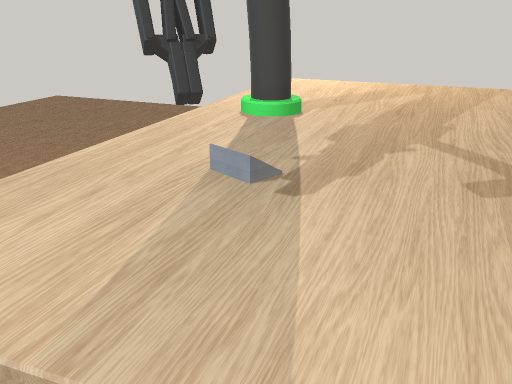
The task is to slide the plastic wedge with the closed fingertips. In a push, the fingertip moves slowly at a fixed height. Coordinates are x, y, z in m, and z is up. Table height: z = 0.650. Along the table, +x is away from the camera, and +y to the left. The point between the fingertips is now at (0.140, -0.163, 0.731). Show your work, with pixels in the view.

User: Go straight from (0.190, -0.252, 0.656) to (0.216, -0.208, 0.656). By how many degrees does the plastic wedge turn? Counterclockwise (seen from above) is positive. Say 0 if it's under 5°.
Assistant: Center of mass: (241, 163)
Path: (306, 178) to (253, 168)
The line of the push goes through the center of mass.
That leaves almost no lever to turn it.
Answer: 0
